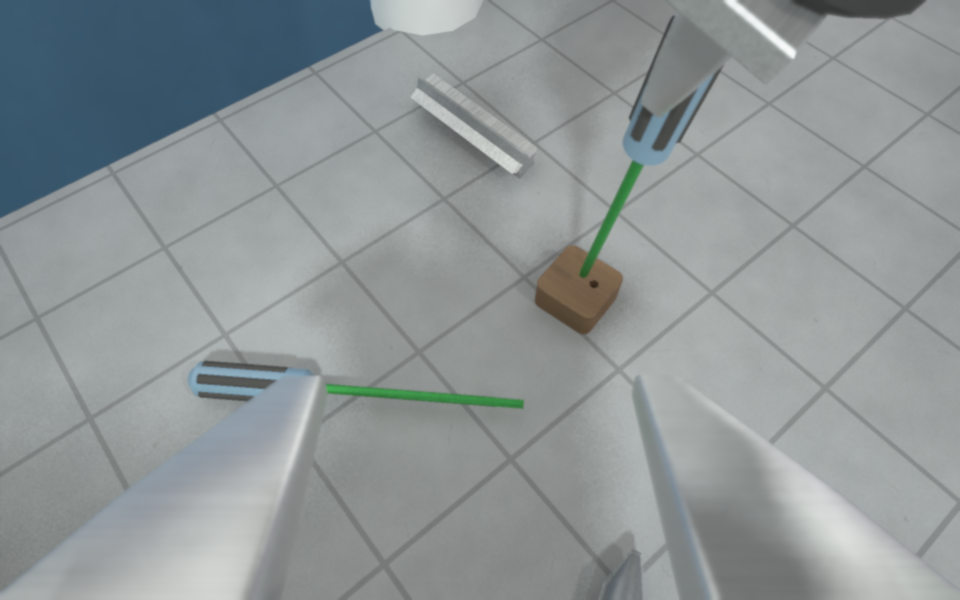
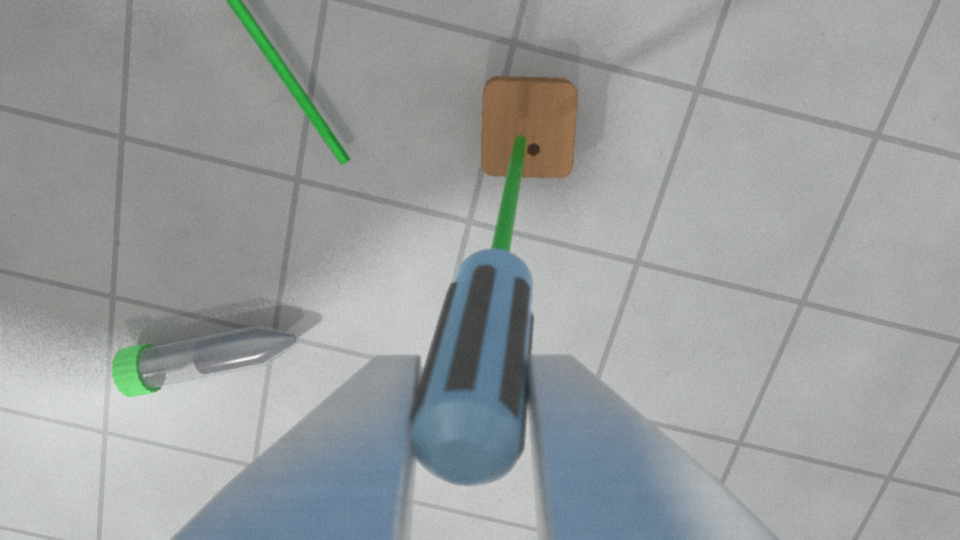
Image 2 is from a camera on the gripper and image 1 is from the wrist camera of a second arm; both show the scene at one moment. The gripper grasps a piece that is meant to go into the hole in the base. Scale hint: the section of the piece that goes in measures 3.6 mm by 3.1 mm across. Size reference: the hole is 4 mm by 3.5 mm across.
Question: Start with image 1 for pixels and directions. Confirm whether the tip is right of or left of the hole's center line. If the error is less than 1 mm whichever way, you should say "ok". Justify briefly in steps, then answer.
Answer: Tip at [583, 274], hole at [594, 284]
Gap along the axis ≈ 7.9 mm
Pushed straight in, it lands at [580, 285]
Its miss has a component of 12.8 px left
Scale that way ≈ 2.62 px/mm
Offset = 12.8 / 2.62 = 4.9 mm
So: Left
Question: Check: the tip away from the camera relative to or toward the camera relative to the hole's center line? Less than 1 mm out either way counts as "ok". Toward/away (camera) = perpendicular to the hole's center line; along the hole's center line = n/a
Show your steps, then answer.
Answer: Tip at [583, 274], hole at [594, 284]
Gap along the axis ≈ 7.9 mm
Pushed straight in, it lands at [580, 285]
Its miss has a component of 5.1 px toward the camera
Scale that way ≈ 2.16 px/mm
Offset = 5.1 / 2.16 = 2.4 mm
So: Toward
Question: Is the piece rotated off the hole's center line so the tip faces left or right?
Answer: Left
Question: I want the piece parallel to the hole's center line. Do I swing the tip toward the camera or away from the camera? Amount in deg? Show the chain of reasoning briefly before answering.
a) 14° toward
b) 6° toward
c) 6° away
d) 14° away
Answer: If it were straight, the piece would be seen about 34° from end-on
It's seen about 28° from end-on
Its back end leans 34 - 28 = 6° toward the camera, so its tip points away from the camera
So: b
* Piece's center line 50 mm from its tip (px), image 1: [618, 203]
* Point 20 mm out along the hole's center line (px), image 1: [602, 254]
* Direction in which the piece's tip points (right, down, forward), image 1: [-0.06, 0.39, 0.92]
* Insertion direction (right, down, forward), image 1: [0.00, 0.52, 0.86]
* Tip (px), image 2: [520, 140]
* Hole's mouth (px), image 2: [533, 149]
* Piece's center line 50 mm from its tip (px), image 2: [506, 215]
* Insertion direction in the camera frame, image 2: [0.04, -0.35, 0.94]
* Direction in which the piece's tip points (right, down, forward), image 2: [0.11, -0.47, 0.88]
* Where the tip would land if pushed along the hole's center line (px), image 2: [520, 135]
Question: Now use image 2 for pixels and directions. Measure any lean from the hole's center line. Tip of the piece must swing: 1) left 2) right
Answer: 1
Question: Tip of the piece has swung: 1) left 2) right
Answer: 2
